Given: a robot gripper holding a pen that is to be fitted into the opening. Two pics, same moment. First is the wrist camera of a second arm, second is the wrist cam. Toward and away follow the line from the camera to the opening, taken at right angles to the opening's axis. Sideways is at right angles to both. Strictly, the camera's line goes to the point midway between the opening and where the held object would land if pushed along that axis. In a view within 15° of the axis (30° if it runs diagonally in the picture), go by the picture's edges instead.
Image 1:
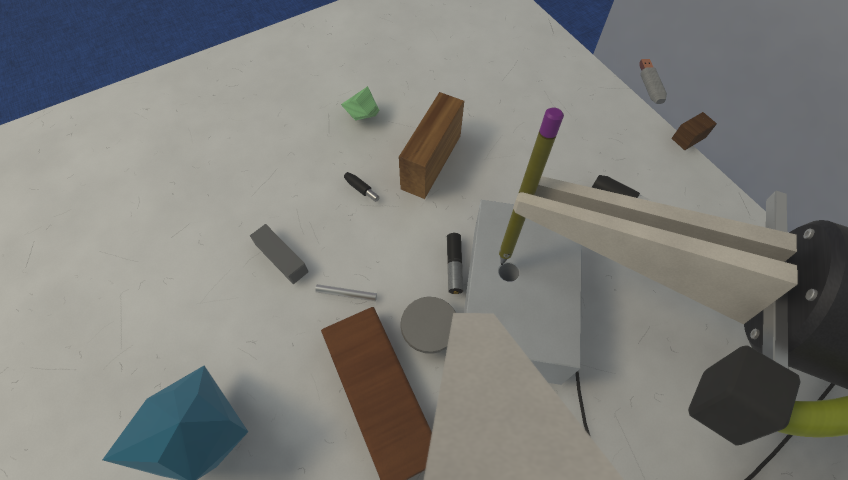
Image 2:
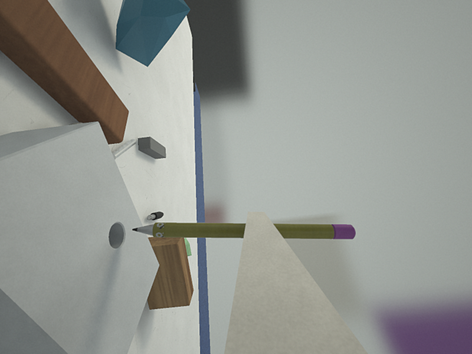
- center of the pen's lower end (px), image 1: (501, 264)
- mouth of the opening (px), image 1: (509, 271)
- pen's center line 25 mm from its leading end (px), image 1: (509, 241)
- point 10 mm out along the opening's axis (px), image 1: (511, 264)
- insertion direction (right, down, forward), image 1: [-0.01, 0.48, 0.88]
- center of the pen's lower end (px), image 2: (132, 229)
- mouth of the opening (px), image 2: (117, 235)
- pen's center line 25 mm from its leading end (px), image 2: (179, 230)
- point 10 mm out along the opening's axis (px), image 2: (136, 233)
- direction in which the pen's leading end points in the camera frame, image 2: [-1.00, -0.01, -0.01]
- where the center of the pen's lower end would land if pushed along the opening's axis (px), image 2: (124, 230)
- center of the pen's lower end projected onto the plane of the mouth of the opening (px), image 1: (500, 267)

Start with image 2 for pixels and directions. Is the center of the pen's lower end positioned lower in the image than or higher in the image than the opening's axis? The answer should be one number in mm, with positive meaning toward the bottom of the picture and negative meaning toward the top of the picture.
-2.2

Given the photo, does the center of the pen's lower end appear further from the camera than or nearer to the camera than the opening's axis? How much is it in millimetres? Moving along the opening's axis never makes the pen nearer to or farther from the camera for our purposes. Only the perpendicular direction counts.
5.5 mm further

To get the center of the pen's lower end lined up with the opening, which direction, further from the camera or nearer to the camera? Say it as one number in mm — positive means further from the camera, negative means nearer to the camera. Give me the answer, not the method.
-5.5

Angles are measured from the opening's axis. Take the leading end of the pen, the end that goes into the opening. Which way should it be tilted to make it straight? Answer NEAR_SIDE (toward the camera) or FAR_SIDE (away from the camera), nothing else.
FAR_SIDE

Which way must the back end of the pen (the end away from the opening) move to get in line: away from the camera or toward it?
Toward it
